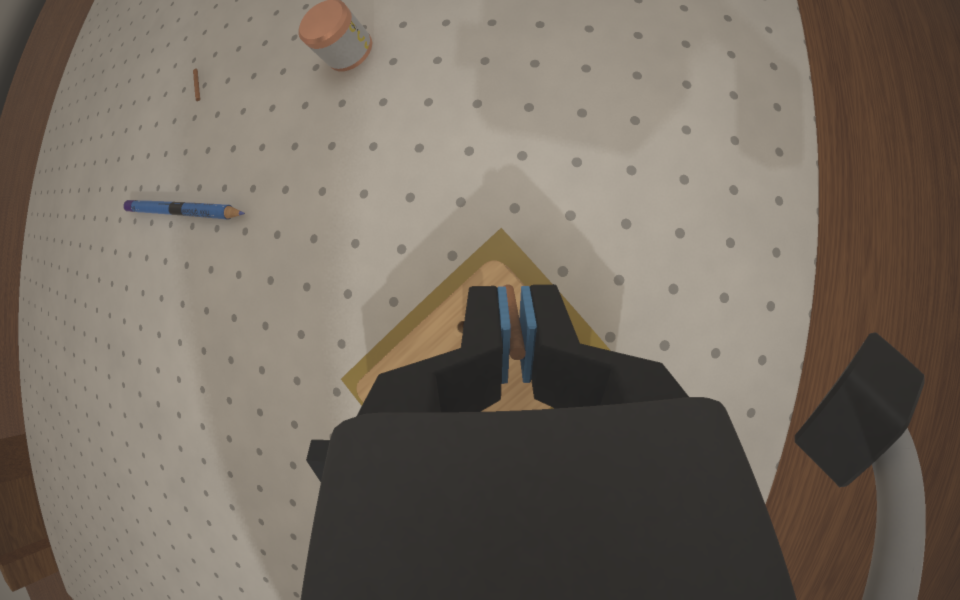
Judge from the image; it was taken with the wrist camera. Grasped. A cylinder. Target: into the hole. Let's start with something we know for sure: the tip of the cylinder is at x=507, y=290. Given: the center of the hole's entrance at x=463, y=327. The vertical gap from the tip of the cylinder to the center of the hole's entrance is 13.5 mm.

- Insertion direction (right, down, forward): [0.19, 0.00, 0.98]
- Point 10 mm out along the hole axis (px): x=456, y=328
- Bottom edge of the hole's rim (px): x=463, y=333
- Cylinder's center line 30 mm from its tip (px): x=516, y=346
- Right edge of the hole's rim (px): x=469, y=327
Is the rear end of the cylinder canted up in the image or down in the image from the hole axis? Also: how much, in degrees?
Down, 30°
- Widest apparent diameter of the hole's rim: 12 px
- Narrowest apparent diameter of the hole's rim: 12 px
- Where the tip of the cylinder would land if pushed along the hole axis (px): x=512, y=291
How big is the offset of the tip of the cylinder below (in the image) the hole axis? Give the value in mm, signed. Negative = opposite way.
-13
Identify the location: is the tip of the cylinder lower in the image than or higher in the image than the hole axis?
Higher
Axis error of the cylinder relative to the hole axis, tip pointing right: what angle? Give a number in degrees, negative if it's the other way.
-11
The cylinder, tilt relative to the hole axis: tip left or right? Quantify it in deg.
Left, 11°
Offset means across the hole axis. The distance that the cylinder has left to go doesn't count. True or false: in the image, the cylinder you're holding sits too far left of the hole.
False
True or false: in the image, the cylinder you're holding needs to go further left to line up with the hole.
True
